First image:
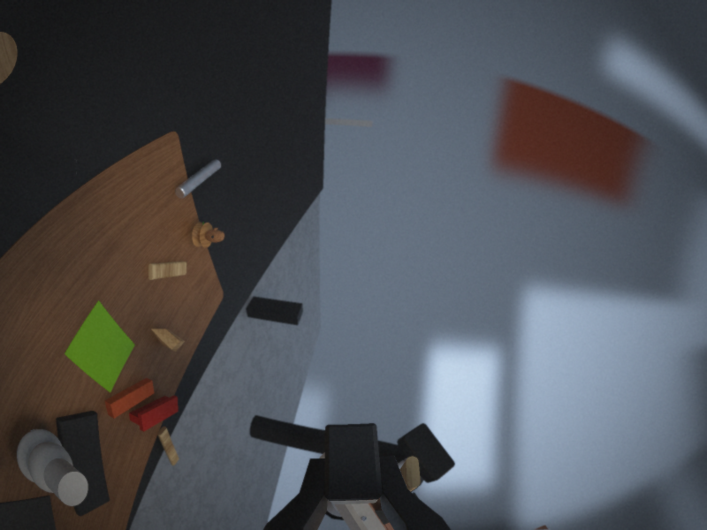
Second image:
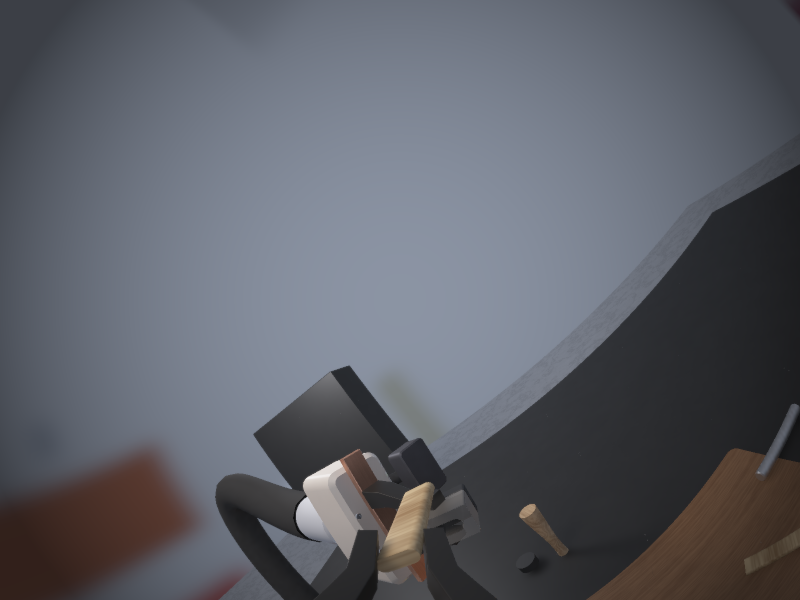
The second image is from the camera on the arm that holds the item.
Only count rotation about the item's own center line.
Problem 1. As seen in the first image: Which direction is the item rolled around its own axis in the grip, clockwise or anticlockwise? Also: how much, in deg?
Clockwise, 30 deg
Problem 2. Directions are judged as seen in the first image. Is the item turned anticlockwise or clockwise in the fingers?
Clockwise
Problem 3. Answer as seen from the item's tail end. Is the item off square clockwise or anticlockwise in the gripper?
Anticlockwise
